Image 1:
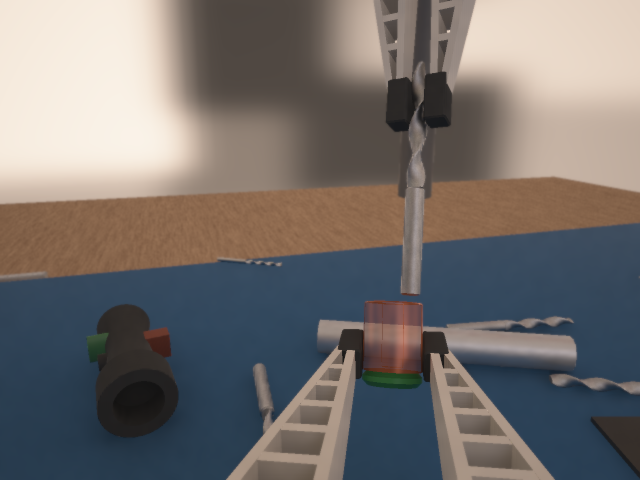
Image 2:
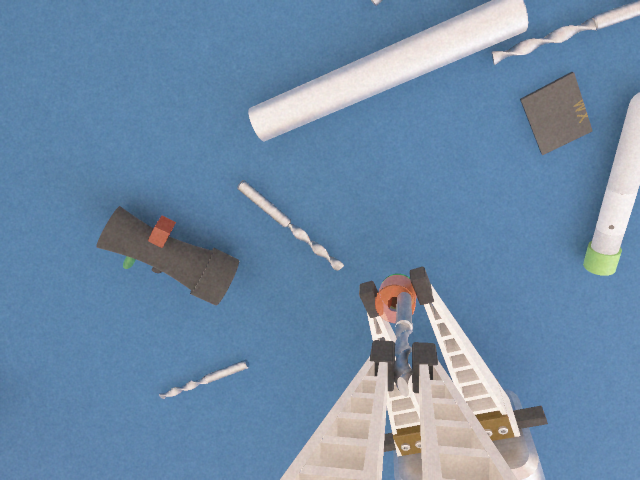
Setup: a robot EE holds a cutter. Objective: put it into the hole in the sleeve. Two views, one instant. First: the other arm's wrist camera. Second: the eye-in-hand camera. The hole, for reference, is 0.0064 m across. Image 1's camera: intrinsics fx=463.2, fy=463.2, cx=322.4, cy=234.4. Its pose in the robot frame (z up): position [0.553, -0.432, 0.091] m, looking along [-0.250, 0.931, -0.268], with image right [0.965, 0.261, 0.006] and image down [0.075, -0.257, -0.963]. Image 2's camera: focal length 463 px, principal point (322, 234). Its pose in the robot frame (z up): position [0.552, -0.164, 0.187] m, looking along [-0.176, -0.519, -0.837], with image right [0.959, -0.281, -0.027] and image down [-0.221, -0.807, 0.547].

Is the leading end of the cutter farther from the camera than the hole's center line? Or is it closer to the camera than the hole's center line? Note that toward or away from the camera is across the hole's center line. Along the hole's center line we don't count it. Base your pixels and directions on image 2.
closer

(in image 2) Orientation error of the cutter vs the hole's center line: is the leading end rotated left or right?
left

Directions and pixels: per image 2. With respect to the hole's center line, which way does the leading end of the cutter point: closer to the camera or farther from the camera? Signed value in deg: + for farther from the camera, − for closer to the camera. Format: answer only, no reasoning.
-2

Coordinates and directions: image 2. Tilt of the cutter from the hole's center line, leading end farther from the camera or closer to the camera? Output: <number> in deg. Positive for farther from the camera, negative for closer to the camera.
-2
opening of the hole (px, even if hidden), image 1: (393, 302)
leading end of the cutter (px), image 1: (410, 295)
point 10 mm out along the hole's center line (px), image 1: (393, 270)
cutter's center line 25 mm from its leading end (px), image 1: (413, 215)
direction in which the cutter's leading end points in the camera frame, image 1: [-0.07, 0.99, -0.14]
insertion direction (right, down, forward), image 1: [-0.05, 0.98, -0.20]
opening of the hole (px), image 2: (394, 304)
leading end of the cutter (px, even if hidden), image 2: (404, 298)
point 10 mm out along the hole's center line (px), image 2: (392, 311)
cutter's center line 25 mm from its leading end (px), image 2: (403, 319)
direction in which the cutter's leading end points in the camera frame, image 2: [0.17, -0.19, 0.97]
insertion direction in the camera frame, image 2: [0.23, -0.14, 0.96]
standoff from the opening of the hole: 2.6 mm
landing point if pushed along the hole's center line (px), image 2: (404, 296)
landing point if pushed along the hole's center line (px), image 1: (410, 304)

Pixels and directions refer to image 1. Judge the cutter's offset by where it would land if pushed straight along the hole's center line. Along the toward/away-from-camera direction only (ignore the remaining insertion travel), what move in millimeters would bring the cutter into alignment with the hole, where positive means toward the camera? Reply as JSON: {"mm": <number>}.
{"mm": 2.3}

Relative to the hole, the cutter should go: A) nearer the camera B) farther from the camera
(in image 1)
A
